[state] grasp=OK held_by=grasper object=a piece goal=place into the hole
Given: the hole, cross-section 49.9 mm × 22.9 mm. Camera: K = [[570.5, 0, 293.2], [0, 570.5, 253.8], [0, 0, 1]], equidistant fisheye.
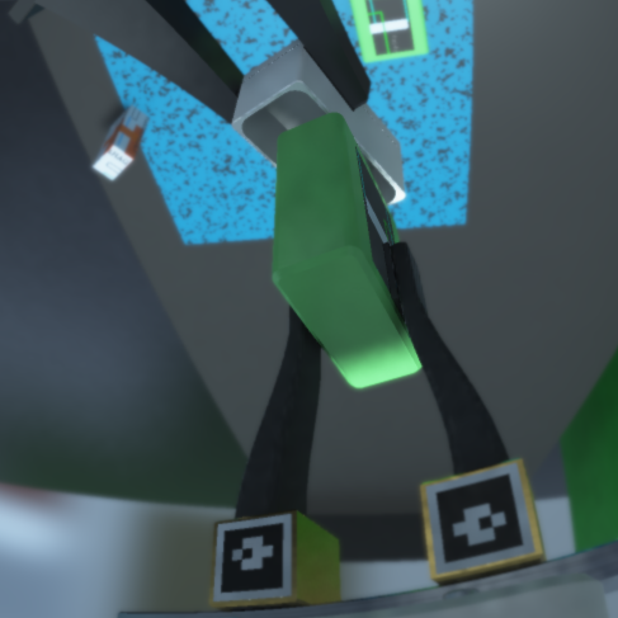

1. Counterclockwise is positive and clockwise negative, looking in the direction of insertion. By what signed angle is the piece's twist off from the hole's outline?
-13.2°
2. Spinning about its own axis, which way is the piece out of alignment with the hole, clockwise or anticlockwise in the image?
It's out clockwise.
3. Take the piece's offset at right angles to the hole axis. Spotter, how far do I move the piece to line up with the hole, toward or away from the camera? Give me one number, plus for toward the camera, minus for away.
+3.6 mm
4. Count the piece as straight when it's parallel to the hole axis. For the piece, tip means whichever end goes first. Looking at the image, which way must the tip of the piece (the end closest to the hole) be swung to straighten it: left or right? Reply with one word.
right
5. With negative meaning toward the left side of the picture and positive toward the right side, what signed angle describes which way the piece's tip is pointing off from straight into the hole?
-4.3°
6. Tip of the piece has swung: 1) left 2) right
1
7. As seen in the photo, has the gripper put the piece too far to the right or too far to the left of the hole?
It has put it too far to the right.
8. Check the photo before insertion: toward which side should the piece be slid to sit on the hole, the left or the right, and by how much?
The left, 5.4 mm
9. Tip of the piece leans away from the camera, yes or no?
Yes
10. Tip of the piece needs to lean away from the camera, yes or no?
No
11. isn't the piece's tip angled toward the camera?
no
